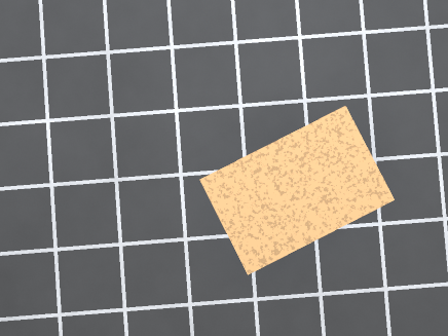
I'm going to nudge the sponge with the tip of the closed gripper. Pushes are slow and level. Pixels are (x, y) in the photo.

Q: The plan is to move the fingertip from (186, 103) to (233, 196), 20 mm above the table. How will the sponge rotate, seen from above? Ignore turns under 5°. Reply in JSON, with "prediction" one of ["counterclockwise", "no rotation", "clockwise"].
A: {"prediction": "counterclockwise"}
